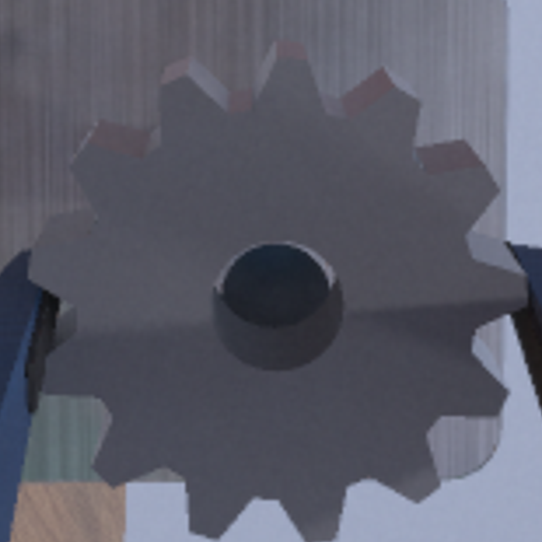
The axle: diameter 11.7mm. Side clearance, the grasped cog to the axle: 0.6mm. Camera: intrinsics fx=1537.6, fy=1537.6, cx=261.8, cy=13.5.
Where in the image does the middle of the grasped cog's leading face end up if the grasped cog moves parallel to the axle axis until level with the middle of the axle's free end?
x=273, y=263
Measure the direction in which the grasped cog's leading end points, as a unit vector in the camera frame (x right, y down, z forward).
[-0.01, -0.10, 0.99]
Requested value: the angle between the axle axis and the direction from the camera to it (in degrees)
16°
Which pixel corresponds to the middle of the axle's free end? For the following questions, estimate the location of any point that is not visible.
x=275, y=297
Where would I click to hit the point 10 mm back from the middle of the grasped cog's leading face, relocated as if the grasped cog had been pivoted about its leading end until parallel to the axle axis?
x=276, y=295
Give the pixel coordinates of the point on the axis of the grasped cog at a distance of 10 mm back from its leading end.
x=276, y=295
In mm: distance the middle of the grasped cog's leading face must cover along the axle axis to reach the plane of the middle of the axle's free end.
2 mm
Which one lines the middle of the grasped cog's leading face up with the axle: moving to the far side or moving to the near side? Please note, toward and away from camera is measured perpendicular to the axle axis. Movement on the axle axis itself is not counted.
far side
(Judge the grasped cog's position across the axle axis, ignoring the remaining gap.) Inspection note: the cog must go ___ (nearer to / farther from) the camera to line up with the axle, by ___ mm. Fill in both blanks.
Farther from, 4 mm
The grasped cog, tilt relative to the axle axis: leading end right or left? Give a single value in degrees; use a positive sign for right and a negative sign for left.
0
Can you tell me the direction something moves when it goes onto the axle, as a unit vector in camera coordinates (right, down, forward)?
[-0.01, -0.10, 0.99]
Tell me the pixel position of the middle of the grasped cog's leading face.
x=274, y=268
